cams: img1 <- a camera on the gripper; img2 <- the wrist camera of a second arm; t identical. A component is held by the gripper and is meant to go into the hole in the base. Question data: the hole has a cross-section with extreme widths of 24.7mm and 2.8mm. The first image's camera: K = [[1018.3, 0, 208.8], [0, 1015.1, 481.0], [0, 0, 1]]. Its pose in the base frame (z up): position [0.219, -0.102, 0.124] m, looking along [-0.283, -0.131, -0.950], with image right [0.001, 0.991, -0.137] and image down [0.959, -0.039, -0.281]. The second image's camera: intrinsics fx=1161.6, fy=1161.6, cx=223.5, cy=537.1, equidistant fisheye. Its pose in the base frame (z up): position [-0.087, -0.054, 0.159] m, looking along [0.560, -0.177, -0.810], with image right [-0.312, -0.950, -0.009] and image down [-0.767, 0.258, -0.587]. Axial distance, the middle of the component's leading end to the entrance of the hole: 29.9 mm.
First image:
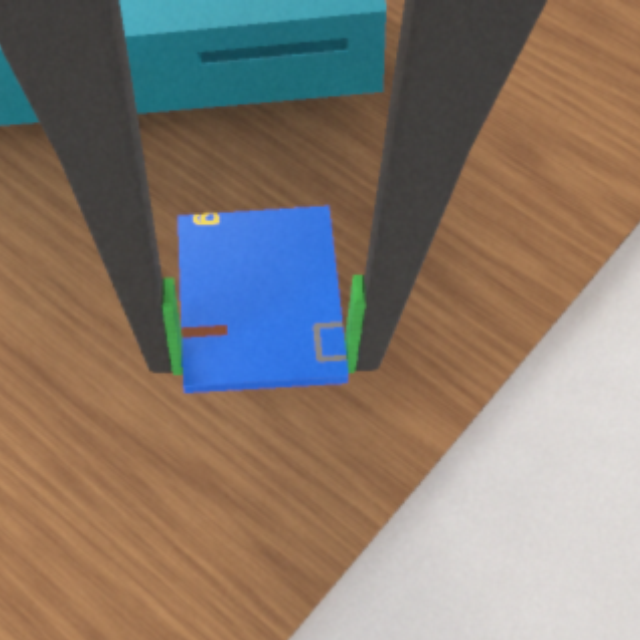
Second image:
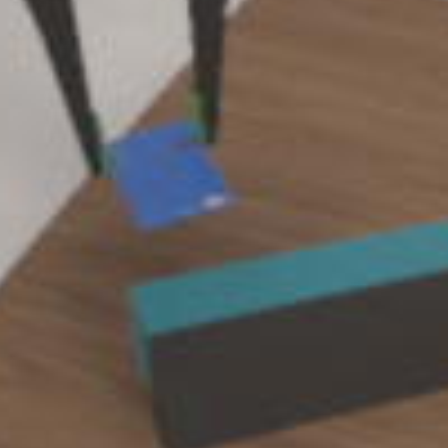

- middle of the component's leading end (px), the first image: (253, 214)
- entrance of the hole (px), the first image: (272, 52)
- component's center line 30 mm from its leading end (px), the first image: (264, 373)
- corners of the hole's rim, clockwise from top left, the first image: (198, 53), (347, 39), (347, 50), (200, 64)
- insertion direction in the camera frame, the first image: [0.00, -0.96, 0.28]
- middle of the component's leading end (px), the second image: (186, 215)
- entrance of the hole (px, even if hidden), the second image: (208, 292)
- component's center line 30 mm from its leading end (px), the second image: (146, 138)
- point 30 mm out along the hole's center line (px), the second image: (171, 215)
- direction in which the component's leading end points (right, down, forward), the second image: [0.37, 0.84, -0.41]
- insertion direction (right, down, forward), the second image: [0.31, 0.77, -0.56]
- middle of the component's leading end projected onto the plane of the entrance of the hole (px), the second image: (224, 291)
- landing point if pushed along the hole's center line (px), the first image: (251, 57)
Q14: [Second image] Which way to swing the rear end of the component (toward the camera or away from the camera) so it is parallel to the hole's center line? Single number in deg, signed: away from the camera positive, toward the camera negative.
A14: 9.9
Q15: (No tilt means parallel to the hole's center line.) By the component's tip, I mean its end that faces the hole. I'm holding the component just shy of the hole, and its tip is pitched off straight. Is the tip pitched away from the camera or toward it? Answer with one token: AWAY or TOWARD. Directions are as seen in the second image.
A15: AWAY
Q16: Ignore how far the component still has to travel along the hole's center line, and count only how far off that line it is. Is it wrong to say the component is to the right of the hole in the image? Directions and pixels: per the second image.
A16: No
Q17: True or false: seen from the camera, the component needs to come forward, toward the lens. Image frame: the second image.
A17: True
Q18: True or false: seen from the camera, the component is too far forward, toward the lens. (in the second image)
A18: False
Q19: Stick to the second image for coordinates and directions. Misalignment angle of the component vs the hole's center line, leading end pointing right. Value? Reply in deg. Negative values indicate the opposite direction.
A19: 0.3
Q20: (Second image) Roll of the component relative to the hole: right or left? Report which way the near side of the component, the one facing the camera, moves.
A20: left
